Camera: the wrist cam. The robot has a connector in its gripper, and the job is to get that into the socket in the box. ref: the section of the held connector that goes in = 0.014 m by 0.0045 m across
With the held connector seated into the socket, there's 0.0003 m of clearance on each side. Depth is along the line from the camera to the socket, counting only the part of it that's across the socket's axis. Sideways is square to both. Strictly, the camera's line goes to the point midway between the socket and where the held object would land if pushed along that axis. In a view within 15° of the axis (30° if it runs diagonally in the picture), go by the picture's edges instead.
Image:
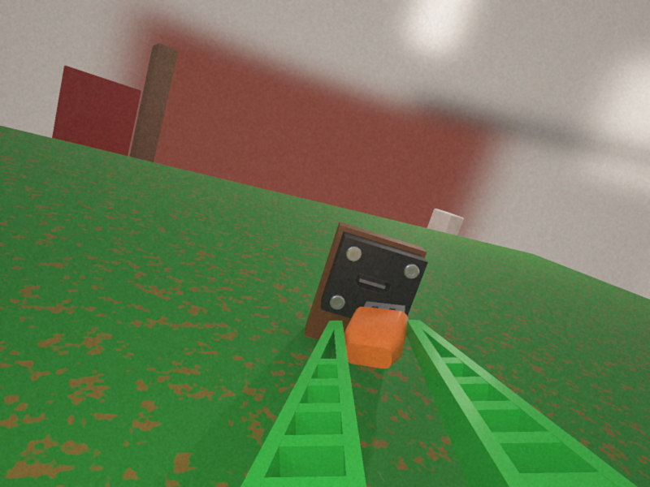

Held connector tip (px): (385, 308)
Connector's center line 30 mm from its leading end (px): (369, 352)
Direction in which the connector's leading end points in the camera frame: [0.29, -0.27, 0.92]
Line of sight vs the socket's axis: 20°
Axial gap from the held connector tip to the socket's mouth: 19.9 mm
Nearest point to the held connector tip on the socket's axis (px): (379, 301)
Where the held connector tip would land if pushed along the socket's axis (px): (377, 290)
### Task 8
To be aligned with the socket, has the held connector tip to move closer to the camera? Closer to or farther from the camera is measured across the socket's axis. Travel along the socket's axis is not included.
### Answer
Yes
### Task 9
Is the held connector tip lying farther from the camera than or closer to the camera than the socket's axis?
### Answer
Farther
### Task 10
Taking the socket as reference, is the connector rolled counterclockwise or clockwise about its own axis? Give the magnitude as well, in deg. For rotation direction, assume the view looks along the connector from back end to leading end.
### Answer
Counterclockwise, 18°
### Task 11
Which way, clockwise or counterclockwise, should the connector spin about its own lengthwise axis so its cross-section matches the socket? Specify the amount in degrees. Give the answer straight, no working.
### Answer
Clockwise, 18°
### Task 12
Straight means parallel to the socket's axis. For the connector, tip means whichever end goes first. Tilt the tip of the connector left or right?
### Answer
Left
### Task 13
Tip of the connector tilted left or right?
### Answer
Right
